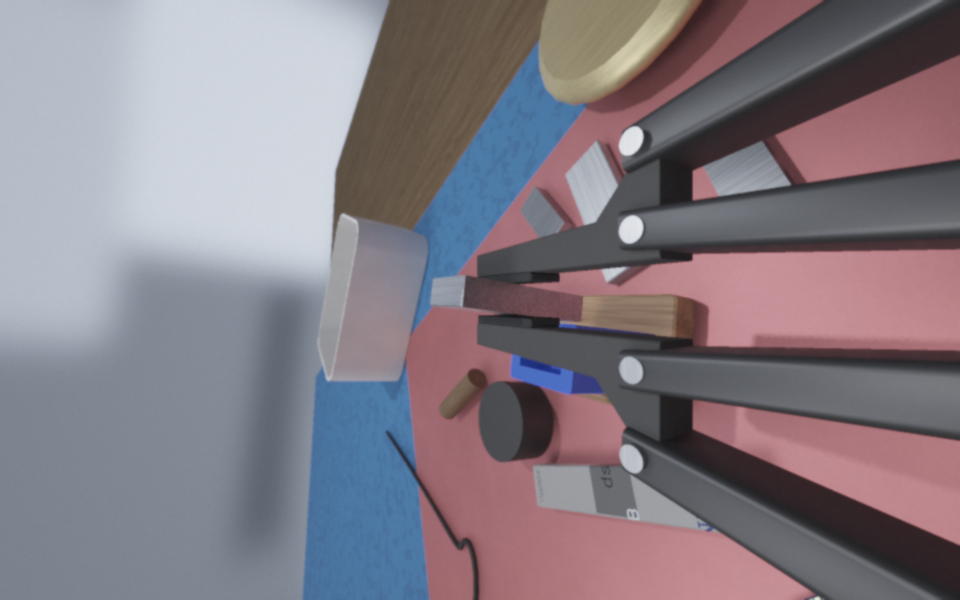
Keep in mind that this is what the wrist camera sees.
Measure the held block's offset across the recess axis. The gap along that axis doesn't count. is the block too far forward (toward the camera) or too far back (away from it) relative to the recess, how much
too far forward, 16 mm
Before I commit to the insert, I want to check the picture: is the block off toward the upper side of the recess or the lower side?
It's off toward the upper side in the picture.
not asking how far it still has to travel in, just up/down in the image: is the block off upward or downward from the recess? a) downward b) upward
b
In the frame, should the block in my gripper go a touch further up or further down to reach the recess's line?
down
